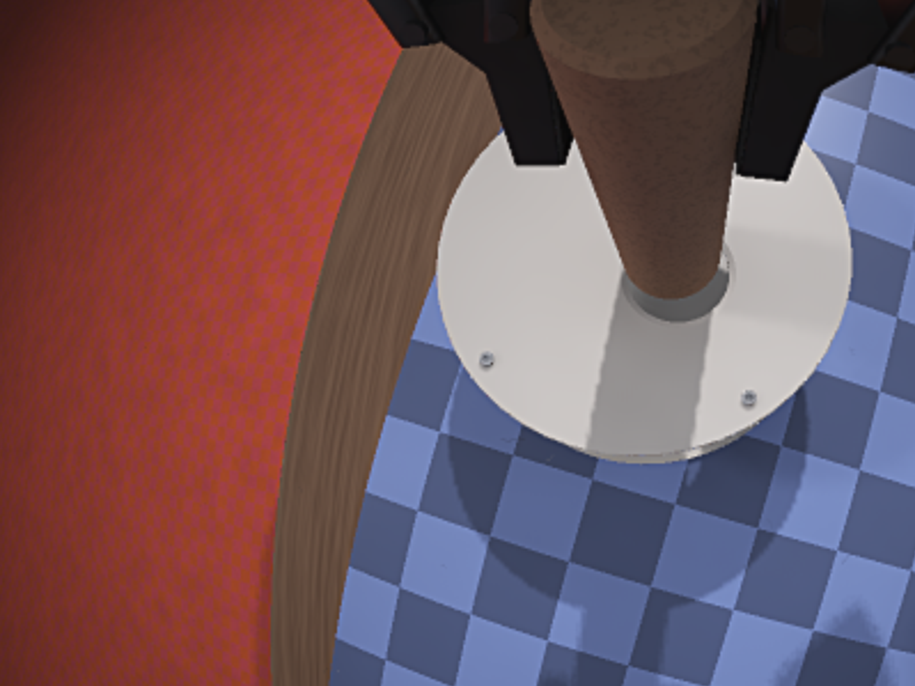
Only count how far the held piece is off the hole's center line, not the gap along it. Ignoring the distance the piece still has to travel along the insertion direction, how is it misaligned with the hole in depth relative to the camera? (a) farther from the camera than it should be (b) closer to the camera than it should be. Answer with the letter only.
a
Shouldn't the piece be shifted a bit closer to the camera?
Yes
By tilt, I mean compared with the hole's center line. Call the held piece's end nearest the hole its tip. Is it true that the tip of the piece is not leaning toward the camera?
Yes
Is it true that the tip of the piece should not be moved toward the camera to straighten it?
No
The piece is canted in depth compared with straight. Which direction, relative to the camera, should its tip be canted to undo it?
Toward the camera
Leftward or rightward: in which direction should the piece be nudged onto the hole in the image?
Rightward
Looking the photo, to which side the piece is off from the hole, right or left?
Left
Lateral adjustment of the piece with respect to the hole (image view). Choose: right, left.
Right
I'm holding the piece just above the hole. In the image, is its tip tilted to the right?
Yes
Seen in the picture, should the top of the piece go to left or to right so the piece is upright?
right
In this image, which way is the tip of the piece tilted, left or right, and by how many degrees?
Right, 2 degrees
